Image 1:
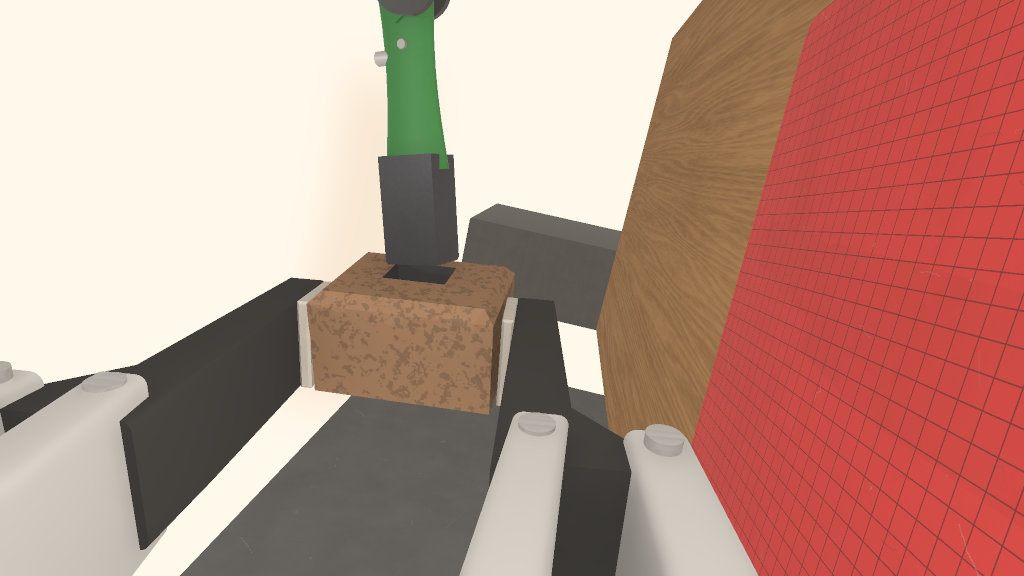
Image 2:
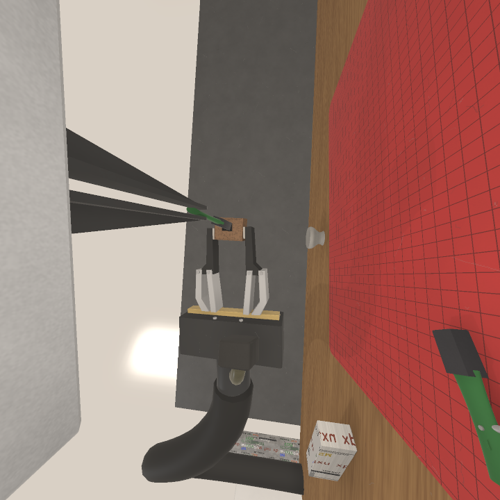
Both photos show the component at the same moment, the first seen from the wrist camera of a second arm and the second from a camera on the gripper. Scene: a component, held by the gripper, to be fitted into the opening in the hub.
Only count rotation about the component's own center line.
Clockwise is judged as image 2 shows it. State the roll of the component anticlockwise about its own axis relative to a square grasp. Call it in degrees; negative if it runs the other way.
-14
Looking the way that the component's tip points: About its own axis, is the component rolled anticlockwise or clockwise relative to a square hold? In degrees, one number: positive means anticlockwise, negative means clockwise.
-14
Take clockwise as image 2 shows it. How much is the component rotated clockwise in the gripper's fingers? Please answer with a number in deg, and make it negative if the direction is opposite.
14
